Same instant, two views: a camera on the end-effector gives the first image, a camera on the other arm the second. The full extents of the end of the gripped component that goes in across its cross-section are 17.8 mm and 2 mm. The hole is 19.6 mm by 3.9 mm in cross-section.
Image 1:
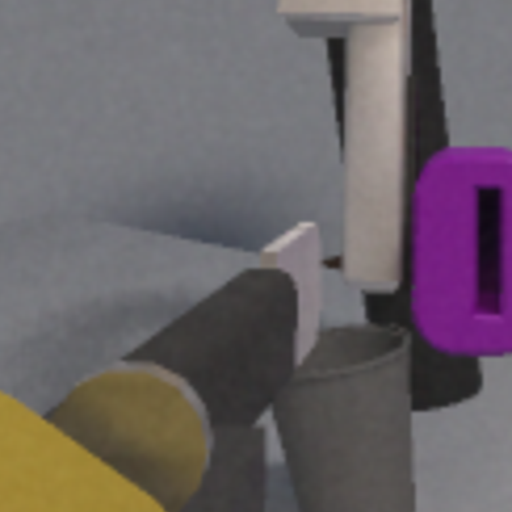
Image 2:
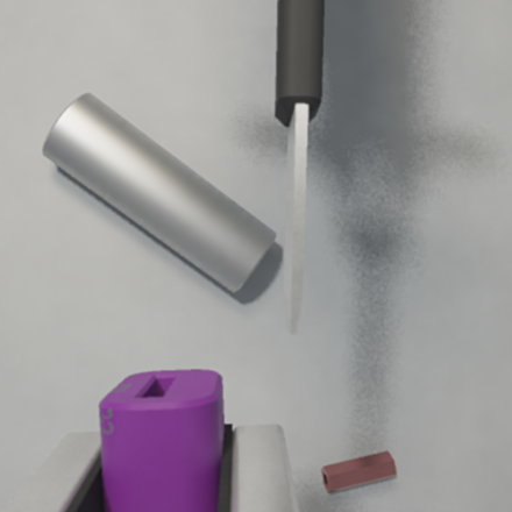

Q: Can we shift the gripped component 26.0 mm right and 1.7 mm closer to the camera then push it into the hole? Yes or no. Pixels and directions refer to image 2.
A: No. That move goes the wrong way. Swing the gripped component's rear end 3° left, pivoting on its tip. Move the gripped component 26.0 mm left and 1.7 mm closer to the camera. Then push it straight in.
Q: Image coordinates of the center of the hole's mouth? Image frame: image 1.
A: [488, 252]
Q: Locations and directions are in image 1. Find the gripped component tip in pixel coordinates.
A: [317, 274]
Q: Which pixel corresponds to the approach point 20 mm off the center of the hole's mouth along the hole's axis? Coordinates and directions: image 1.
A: [490, 269]
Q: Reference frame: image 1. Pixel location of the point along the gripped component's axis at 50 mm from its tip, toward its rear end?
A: [252, 338]
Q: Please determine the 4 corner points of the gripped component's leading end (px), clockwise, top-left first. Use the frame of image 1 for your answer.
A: [314, 242], [321, 243], [320, 306], [313, 306]
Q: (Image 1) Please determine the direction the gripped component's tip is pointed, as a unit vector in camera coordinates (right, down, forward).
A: [0.09, 0.01, 1.00]
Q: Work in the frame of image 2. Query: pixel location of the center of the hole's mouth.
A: [158, 384]
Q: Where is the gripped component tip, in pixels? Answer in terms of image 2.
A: [291, 332]
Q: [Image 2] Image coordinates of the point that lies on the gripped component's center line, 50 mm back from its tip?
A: [298, 69]
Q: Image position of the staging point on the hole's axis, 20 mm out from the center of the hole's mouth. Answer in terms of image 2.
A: [153, 279]
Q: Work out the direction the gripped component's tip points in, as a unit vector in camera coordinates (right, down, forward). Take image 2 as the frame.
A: [-0.02, 1.00, 0.06]
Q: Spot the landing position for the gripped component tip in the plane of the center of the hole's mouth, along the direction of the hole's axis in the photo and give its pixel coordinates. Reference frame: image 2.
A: [292, 376]
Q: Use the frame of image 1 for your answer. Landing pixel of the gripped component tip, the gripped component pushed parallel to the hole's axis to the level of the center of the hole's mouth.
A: [323, 267]
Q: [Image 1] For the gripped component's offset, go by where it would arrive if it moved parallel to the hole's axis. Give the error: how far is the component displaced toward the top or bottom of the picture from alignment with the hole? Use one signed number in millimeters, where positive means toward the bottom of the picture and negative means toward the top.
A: +2.4 mm
